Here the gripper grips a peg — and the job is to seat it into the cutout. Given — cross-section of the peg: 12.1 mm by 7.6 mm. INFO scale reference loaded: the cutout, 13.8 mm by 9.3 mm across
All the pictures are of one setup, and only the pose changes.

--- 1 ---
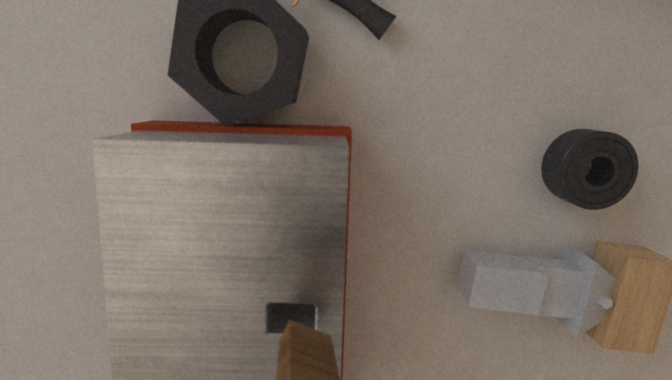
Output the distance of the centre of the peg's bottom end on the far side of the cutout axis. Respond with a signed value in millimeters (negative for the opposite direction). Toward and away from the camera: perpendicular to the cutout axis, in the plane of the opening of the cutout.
+0.4

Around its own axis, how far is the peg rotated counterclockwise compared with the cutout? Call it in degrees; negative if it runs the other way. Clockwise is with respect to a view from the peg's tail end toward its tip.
-23

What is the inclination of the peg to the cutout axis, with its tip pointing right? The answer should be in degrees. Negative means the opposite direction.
-4
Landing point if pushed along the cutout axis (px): (306, 322)
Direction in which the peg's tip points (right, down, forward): [-0.10, -0.13, 0.99]

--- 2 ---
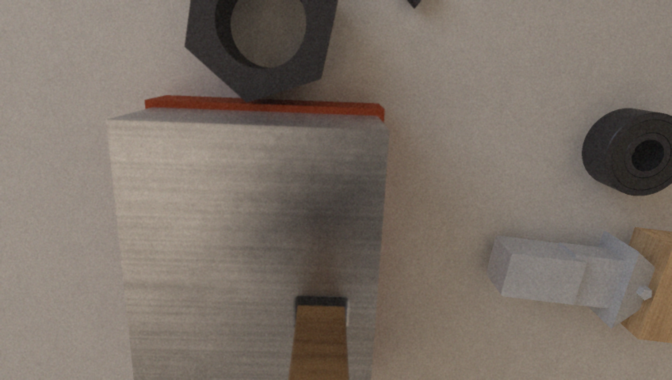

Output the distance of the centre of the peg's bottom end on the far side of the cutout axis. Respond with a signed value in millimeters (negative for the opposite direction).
0.0

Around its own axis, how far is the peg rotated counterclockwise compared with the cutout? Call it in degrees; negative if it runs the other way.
0

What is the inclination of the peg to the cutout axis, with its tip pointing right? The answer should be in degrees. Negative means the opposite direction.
0
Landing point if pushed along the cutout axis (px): (321, 313)
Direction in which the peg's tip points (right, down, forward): [-0.01, -0.28, 0.96]

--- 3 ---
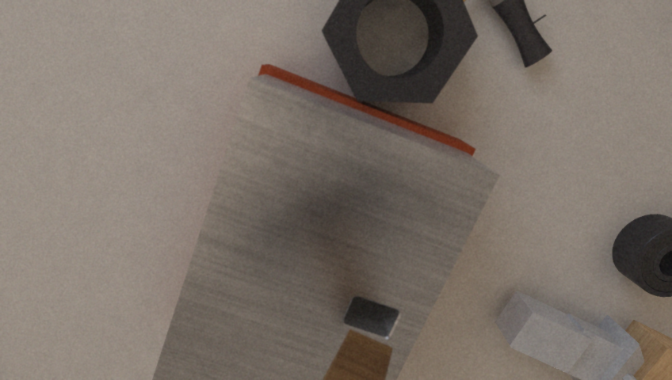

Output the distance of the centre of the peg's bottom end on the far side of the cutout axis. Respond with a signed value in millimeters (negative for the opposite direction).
+4.2

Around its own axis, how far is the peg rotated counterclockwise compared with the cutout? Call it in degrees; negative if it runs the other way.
+3

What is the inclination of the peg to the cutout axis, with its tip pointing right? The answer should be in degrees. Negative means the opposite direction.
+12
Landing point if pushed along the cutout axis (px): (364, 332)
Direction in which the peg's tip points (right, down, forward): [0.23, -0.06, 0.97]

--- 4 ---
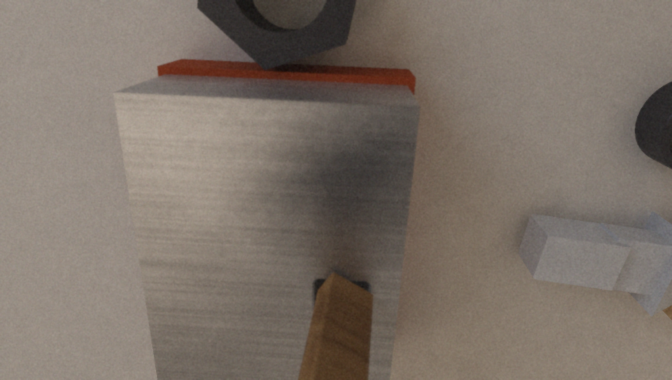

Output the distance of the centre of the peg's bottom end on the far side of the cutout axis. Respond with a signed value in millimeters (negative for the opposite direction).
-1.8

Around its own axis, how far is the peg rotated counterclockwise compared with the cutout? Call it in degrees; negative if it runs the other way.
-30

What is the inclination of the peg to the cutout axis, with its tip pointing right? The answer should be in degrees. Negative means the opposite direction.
+4
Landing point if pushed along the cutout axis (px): (345, 291)
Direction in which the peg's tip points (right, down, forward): [0.12, -0.48, 0.87]

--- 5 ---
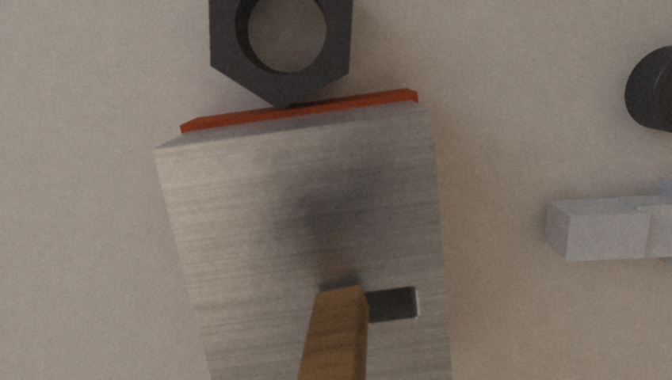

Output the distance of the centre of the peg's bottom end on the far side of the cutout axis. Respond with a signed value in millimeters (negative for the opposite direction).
-5.1

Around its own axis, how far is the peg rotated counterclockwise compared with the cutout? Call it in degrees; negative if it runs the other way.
+10

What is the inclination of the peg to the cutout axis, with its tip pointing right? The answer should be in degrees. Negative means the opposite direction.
+8
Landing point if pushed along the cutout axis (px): (341, 295)
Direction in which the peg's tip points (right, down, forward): [0.10, -0.42, 0.90]

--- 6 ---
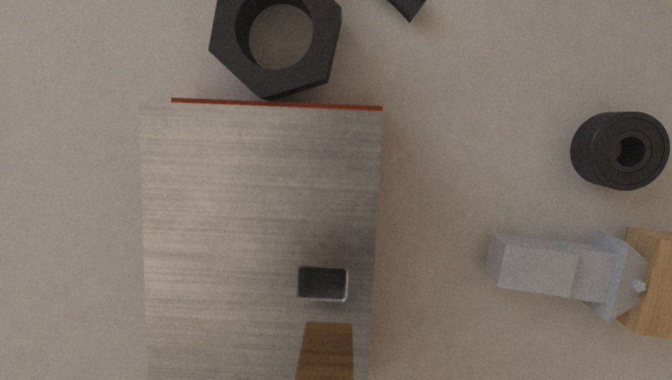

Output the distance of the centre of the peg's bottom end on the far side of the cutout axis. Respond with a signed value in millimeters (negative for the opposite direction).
+9.3

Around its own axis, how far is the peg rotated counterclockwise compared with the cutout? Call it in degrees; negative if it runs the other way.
0

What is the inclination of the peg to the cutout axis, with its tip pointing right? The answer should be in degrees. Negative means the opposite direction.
0
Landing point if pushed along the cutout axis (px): (330, 315)
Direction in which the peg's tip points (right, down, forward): [0.03, -0.16, 0.99]

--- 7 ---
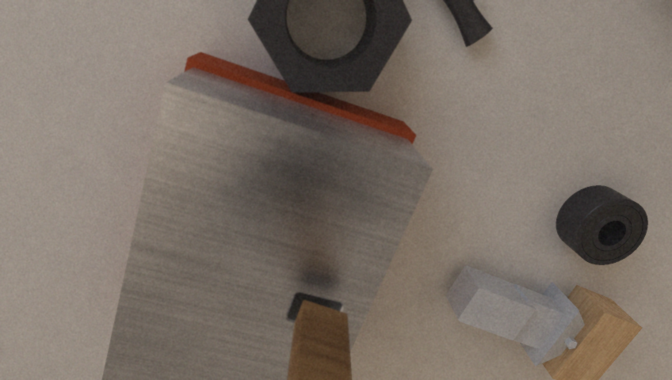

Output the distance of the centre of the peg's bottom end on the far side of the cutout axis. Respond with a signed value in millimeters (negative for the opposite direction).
-4.0

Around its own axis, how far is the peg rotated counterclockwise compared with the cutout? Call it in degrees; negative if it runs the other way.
-1

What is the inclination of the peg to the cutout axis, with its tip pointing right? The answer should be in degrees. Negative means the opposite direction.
+3
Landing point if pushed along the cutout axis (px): (319, 299)
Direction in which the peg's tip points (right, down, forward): [-0.01, -0.28, 0.96]

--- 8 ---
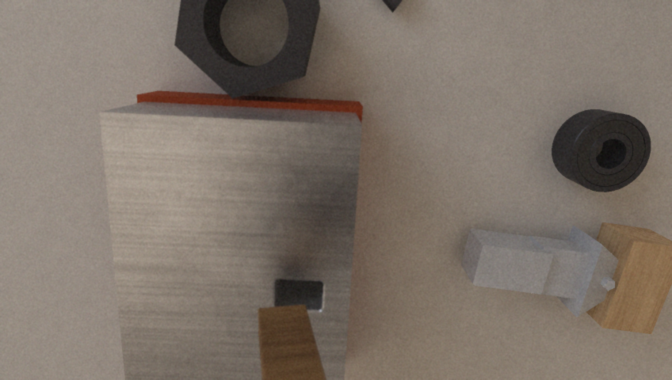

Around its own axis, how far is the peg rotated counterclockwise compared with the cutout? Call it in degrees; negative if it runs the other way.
+1

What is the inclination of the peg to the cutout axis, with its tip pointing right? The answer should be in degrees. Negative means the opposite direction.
-11
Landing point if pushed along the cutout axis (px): (286, 294)
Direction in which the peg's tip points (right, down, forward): [-0.21, -0.29, 0.93]
